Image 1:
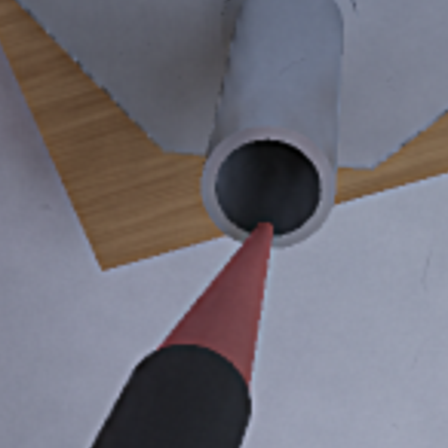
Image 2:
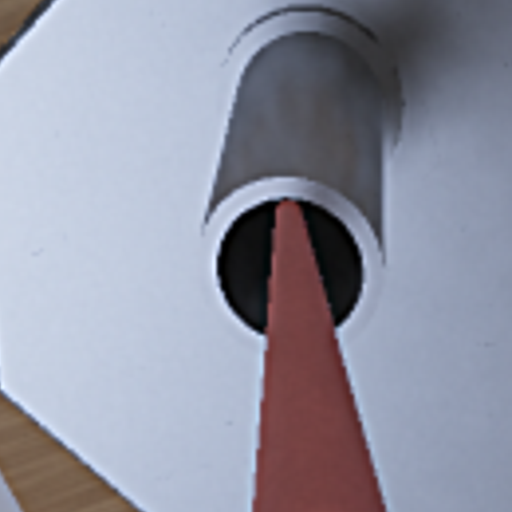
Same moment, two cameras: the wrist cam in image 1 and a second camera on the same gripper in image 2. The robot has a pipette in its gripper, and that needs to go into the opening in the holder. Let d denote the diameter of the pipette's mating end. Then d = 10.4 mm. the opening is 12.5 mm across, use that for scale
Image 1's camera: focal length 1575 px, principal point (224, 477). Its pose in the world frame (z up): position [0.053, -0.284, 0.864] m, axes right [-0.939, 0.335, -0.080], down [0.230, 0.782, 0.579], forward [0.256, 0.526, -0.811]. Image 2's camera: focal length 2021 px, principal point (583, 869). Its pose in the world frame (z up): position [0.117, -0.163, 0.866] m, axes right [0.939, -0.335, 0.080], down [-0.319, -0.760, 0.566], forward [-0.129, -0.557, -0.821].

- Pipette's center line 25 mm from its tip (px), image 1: (234, 298)
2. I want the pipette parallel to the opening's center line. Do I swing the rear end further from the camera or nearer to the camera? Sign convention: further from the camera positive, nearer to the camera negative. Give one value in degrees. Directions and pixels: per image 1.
9
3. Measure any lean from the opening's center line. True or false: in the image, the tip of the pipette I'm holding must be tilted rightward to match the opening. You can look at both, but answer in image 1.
False
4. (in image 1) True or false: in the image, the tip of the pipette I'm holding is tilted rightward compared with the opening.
True
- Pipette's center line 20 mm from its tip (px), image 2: (300, 331)
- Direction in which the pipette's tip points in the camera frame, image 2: [-0.15, -0.69, 0.71]
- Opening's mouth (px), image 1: (268, 189)
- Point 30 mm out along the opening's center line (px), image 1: (251, 314)
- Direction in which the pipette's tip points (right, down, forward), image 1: [0.15, -0.43, 0.89]
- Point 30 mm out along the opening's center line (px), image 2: (274, 403)
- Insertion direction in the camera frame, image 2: [-0.08, -0.57, 0.82]
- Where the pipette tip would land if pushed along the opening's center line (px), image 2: (288, 210)
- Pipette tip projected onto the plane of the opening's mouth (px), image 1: (265, 228)
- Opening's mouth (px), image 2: (290, 271)
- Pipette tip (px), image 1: (264, 230)
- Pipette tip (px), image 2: (288, 211)
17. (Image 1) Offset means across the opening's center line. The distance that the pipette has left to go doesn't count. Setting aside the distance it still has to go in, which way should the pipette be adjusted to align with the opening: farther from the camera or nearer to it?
Nearer
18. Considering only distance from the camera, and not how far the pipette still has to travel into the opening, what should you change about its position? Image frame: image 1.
Move it closer to the camera
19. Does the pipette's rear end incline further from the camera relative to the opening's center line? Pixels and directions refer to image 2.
Yes
